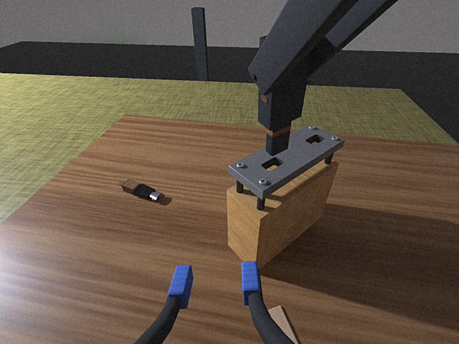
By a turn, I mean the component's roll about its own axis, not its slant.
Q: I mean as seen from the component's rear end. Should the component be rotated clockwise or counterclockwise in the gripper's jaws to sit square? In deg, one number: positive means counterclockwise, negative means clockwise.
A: 8
